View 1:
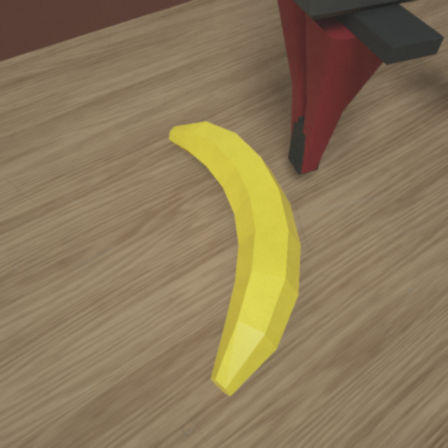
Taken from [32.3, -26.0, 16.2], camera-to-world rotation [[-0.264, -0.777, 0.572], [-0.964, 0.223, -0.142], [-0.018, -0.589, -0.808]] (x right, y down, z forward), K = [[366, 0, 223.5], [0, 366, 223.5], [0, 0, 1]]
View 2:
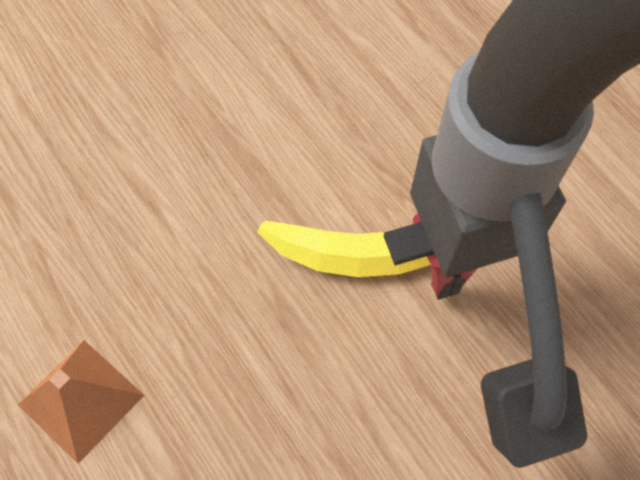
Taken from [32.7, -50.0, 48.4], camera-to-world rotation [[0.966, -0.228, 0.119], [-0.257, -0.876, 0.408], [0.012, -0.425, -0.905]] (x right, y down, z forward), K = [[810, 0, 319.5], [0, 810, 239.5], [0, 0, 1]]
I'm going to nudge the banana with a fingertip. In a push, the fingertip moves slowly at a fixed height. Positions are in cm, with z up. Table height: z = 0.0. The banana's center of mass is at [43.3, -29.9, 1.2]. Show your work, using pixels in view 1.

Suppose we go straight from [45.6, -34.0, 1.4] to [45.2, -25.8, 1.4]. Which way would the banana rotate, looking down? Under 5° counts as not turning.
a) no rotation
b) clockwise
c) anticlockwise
Center of mass: [245, 212]
Path: [302, 164] to [160, 200]
Looking along the push, its line passes 2.1 cm right of the center of mass.
Pushing on the right turns it counterclockwise.
Answer: c
